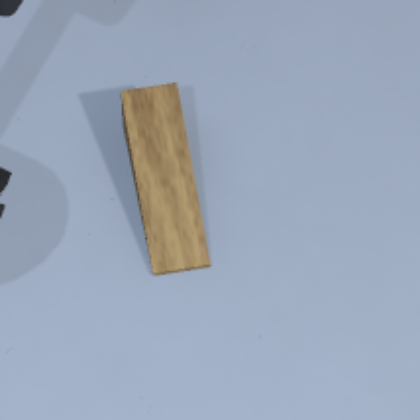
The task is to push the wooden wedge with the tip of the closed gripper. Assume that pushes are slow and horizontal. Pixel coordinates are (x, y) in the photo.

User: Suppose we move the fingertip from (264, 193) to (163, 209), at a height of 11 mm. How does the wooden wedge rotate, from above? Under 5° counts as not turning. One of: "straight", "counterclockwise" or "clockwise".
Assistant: clockwise
